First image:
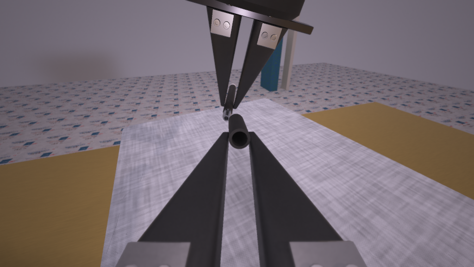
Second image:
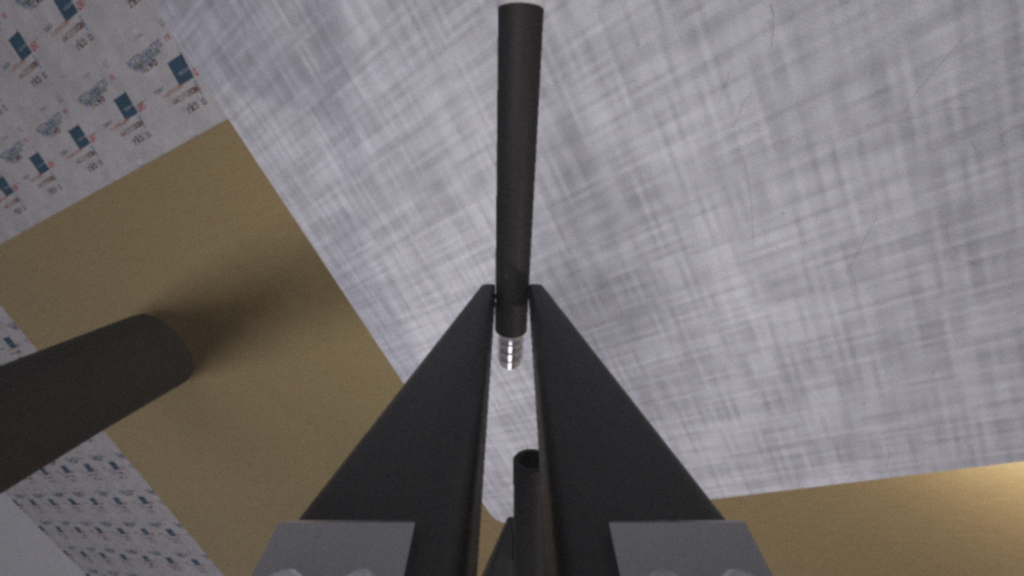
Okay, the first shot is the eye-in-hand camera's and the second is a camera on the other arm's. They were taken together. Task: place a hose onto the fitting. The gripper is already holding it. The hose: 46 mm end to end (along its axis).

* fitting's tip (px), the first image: (226, 118)
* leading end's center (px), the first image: (235, 121)
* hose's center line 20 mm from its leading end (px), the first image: (237, 127)
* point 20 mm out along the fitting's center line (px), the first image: (224, 127)
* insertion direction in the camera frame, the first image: [0.04, -0.55, 0.84]
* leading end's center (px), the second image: (531, 459)
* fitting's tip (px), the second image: (509, 362)
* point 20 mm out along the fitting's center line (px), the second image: (508, 405)
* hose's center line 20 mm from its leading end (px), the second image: (531, 508)
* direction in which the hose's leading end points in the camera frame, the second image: [-0.01, -0.99, -0.15]
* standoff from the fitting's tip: 31 mm
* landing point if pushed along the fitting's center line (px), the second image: (536, 393)
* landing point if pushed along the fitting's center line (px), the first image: (237, 106)

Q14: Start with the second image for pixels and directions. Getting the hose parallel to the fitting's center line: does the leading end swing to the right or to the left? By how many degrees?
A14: 3° right

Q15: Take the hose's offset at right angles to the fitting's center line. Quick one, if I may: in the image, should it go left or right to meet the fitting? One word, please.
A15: left

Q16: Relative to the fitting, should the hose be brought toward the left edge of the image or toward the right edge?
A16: It should be brought toward the left edge.

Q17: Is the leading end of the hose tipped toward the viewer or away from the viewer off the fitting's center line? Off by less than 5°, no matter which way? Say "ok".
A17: away

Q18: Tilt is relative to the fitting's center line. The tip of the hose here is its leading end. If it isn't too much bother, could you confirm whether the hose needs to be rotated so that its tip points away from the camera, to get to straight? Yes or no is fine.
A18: No

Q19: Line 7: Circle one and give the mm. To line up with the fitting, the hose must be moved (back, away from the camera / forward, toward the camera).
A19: Back, away from the camera, 15 mm

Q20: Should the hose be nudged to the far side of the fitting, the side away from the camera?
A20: Yes

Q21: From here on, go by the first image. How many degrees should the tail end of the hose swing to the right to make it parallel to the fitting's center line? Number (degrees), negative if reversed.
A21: -3

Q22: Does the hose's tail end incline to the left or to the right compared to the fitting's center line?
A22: right

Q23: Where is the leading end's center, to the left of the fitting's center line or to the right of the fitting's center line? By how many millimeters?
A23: 10 mm right
